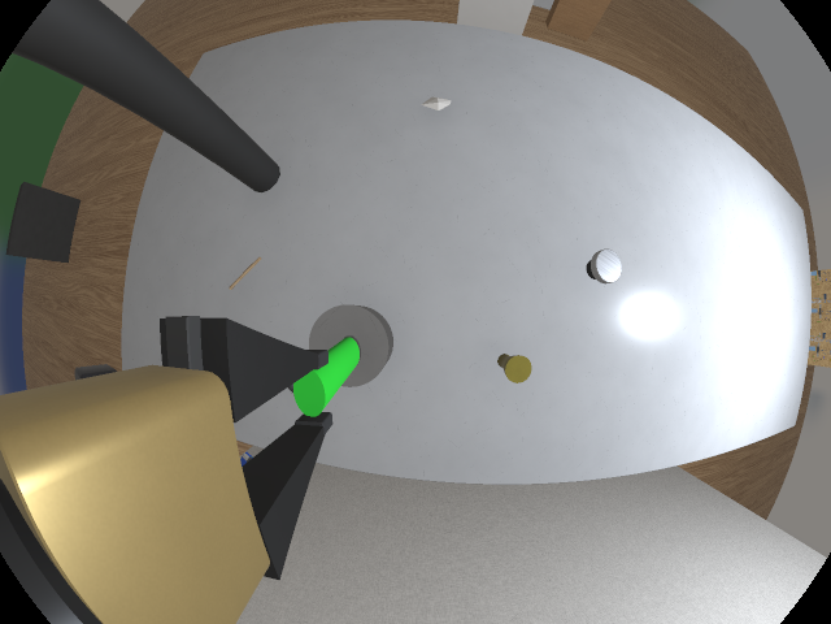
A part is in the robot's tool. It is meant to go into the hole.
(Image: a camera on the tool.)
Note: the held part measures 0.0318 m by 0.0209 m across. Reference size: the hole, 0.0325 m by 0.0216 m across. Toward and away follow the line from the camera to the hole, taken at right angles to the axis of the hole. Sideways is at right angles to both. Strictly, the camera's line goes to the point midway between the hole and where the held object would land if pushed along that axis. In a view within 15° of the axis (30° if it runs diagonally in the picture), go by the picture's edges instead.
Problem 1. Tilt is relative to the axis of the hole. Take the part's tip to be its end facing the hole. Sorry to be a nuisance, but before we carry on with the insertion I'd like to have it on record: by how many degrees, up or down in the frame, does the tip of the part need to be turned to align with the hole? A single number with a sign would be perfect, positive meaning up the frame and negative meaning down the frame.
-5°
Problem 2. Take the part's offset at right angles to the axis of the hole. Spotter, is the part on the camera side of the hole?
Yes
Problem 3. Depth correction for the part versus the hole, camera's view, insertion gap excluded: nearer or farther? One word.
farther
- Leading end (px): x=349, y=353
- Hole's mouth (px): x=349, y=351
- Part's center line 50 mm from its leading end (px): x=335, y=366
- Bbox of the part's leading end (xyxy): [338, 337, 359, 368]
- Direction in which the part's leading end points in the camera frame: [0.00, -0.08, 1.00]
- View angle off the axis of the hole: 16 degrees
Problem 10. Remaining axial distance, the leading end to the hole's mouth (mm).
Hard to tell at this size: probably 0 to 27 mm. A closer look would settle it.
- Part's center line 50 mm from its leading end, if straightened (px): x=334, y=361
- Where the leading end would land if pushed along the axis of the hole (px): x=352, y=351
